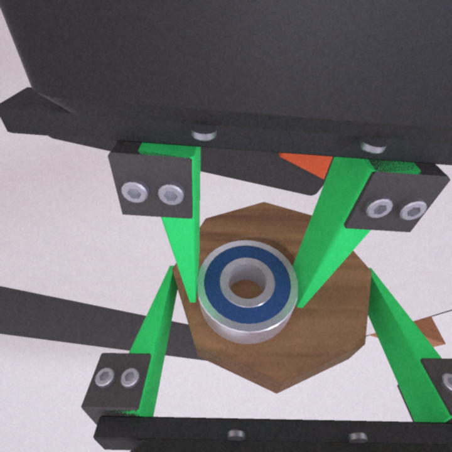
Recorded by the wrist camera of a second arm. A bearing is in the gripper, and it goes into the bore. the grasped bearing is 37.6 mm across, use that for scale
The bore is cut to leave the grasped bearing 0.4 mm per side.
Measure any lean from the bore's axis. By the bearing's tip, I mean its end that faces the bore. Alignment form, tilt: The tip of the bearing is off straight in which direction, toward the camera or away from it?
The tip is off straight by 3° away from the camera.
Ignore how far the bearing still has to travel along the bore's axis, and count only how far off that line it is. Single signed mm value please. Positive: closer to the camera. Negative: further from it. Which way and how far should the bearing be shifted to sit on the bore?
-16.0
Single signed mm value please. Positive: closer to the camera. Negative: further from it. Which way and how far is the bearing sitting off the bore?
16.0
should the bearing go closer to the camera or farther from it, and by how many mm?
farther from the camera, 16.0 mm
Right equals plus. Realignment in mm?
3.4 mm
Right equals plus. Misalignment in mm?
-3.4 mm
